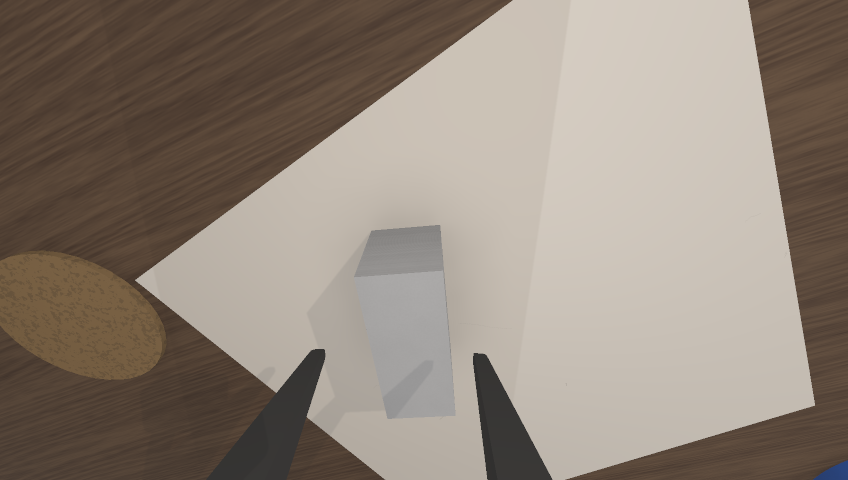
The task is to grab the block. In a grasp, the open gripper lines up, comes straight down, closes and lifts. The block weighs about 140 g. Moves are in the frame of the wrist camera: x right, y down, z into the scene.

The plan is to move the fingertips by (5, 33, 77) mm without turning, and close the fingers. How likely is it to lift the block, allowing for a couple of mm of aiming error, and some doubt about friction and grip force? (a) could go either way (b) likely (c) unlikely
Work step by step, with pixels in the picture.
Open fingertips: (369, 362) and (462, 364)
Their height above the table: 12 mm
Way in: clear.
The fingers overlap it by 34 mm from their tips.
Width at the pads: 37 mm
Once gripped, the pads press on it head-on.
Weight: about 140 g
Center of mass: (413, 323), 44 mm horizontally from the middle of where it's gripped
The pads can hold that.
Answer: b

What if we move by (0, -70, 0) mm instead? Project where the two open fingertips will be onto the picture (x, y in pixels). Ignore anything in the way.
(325, 177) and (473, 180)

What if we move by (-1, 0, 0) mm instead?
(322, 352) and (470, 356)
